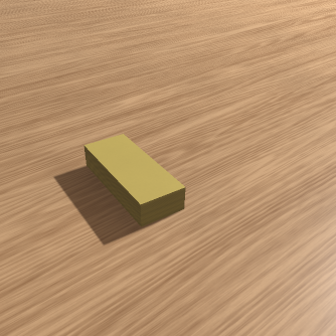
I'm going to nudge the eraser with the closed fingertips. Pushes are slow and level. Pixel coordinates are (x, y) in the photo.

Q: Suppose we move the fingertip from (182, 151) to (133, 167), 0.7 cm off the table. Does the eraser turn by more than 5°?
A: Yes
